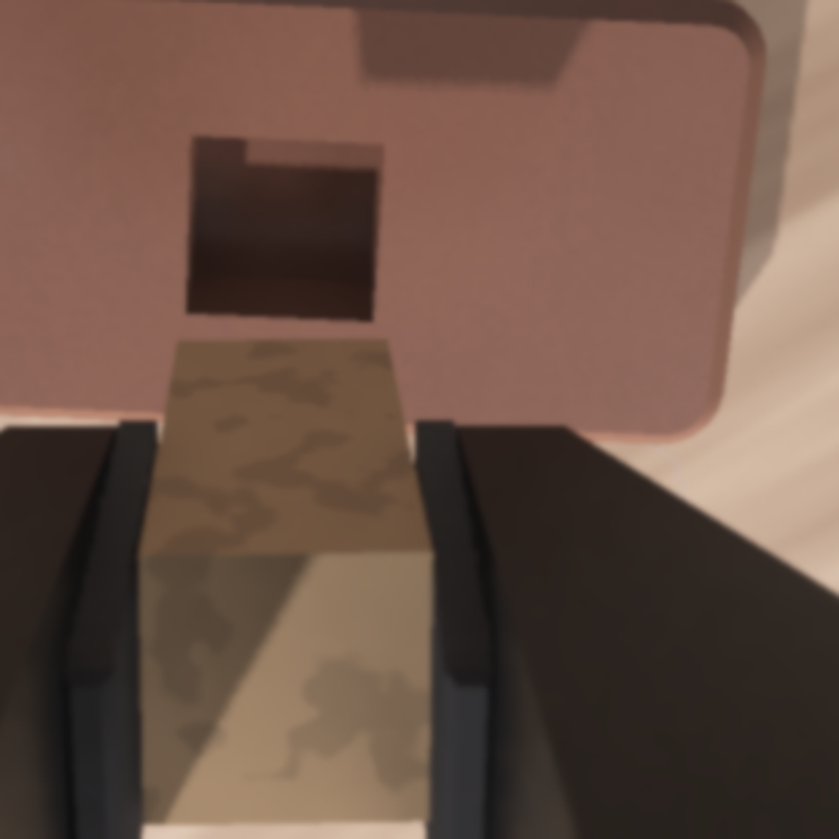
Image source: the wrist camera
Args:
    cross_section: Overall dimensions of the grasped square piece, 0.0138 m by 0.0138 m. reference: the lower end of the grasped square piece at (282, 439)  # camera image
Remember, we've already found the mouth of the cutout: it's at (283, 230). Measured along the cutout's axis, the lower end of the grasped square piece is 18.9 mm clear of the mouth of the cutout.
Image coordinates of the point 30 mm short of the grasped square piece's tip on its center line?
(286, 672)
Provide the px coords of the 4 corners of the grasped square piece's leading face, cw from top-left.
(177, 340), (387, 338), (386, 536), (180, 538)
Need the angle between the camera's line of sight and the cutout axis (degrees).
22.1 deg
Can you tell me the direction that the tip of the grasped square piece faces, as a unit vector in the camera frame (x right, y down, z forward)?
[-0.02, -0.15, 0.99]
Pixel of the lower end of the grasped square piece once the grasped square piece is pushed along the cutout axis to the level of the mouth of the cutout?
(286, 317)
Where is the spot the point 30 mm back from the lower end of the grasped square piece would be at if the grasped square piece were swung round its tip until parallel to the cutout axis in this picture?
(272, 742)
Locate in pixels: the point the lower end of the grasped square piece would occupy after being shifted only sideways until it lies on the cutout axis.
(278, 340)
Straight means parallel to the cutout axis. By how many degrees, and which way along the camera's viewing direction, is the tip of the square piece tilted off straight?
7.4° away from the camera
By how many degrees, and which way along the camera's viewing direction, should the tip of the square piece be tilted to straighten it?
7.4° toward the camera
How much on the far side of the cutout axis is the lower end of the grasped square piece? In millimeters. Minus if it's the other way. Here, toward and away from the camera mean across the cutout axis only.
7.2
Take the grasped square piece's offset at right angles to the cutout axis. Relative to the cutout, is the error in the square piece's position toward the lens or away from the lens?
Away from the lens
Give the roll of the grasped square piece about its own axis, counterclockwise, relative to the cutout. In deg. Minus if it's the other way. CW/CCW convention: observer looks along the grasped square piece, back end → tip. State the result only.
2.8
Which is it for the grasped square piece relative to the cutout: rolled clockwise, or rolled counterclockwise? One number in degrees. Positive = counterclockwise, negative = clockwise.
2.8
